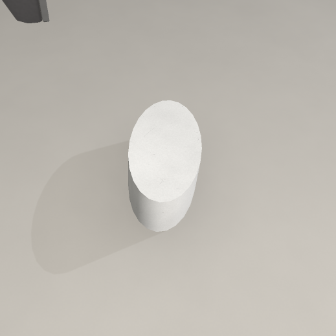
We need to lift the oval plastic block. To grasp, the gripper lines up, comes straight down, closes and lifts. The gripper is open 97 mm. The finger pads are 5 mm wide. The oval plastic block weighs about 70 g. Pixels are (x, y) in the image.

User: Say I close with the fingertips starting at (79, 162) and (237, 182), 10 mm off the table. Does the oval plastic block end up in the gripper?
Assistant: Yes.
